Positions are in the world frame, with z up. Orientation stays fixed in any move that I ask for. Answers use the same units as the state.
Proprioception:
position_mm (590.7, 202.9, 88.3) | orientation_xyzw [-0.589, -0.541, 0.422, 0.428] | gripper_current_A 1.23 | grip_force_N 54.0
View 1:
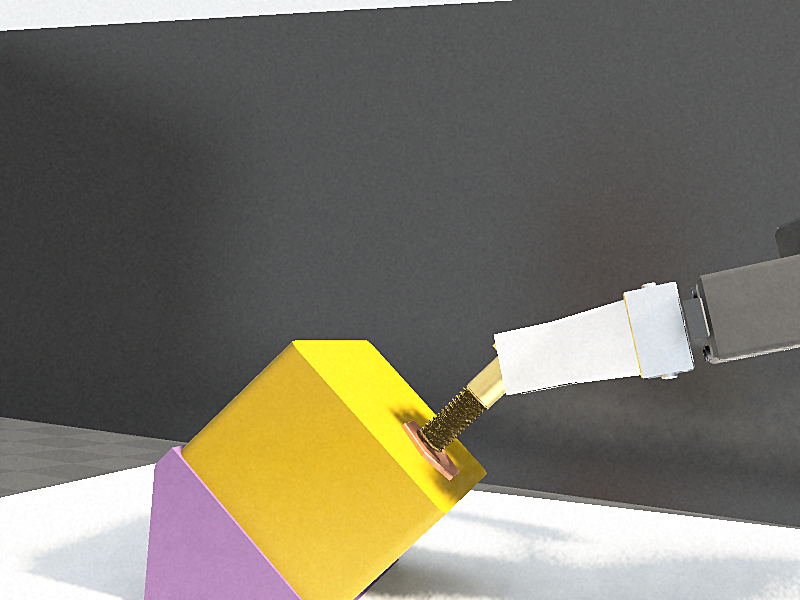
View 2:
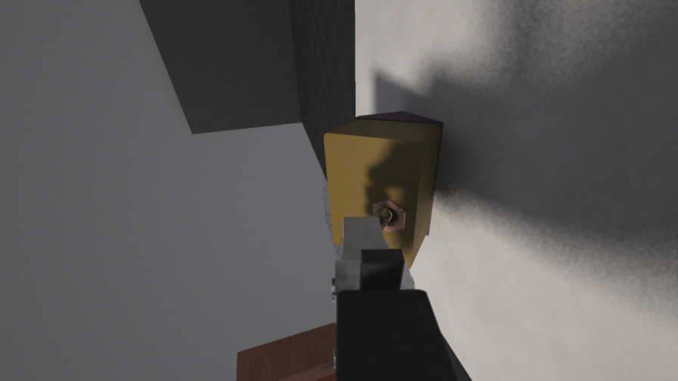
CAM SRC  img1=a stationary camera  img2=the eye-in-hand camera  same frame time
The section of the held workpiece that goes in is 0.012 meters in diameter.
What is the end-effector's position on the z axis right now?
88.3
